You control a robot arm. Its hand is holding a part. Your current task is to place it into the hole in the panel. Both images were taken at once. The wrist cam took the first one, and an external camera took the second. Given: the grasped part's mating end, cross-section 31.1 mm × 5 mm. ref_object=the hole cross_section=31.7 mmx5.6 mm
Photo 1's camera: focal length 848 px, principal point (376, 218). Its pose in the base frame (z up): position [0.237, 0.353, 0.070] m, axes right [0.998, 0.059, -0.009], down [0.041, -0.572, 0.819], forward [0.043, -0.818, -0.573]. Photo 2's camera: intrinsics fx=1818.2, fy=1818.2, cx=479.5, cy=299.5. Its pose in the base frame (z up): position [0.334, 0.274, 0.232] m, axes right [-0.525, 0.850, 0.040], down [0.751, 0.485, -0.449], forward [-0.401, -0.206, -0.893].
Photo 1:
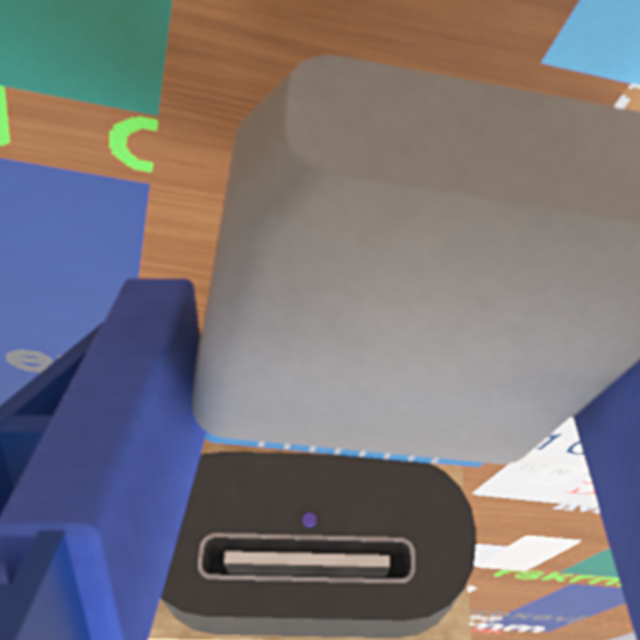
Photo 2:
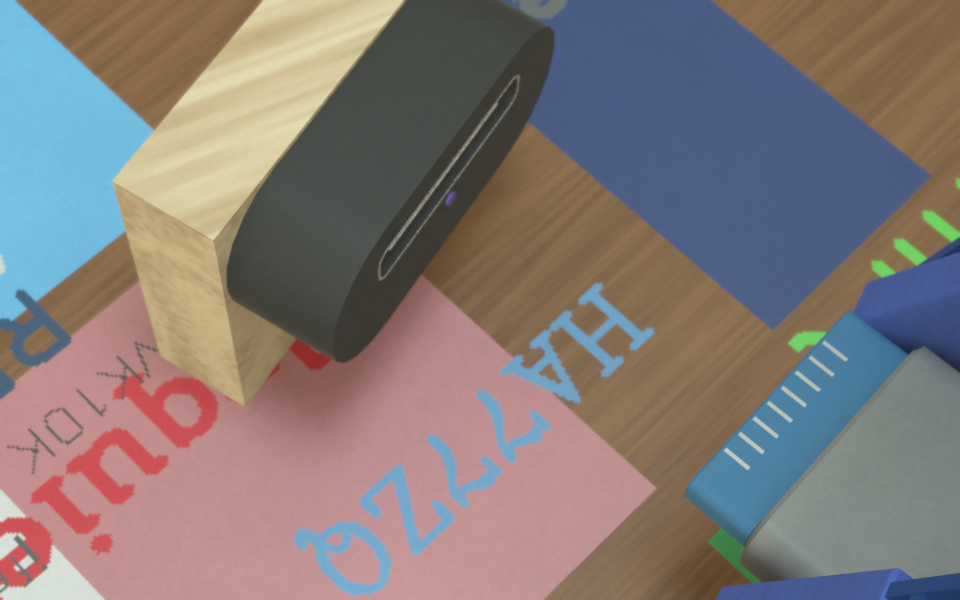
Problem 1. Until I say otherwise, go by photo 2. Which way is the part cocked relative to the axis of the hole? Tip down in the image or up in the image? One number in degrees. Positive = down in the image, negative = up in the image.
-9
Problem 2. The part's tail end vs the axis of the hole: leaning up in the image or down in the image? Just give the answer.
down
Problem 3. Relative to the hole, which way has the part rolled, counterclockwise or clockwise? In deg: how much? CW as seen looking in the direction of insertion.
0 degrees
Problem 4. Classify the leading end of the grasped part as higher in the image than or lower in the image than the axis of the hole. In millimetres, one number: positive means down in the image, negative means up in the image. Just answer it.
5.0
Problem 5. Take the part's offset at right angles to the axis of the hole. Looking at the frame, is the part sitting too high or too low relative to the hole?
Too low
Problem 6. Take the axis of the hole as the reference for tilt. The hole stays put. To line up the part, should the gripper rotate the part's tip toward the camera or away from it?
Rotate the tip 5° toward the camera.
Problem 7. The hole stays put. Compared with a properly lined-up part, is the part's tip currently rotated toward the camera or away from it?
The tip is rotated 5° away from the camera.
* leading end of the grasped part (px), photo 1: (348, 432)
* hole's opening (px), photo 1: (307, 558)
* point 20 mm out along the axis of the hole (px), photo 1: (306, 521)
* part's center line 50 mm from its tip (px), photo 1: (523, 144)
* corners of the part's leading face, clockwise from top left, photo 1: (205, 396), (483, 424), (486, 468), (199, 442)
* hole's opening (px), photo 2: (450, 175)
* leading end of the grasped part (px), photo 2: (767, 400)
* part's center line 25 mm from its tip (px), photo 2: (939, 538)
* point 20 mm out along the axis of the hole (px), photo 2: (590, 253)
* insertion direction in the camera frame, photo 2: [-0.85, -0.48, 0.21]
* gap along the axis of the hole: 47.1 mm
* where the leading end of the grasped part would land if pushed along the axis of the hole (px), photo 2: (430, 211)
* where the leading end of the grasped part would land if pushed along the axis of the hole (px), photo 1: (338, 545)
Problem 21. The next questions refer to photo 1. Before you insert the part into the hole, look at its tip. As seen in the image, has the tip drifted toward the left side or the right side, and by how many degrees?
The left side, 10 degrees
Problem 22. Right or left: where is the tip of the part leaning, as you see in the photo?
left
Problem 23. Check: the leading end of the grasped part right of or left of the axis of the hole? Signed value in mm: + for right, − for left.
4.7
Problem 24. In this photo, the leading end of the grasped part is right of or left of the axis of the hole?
right
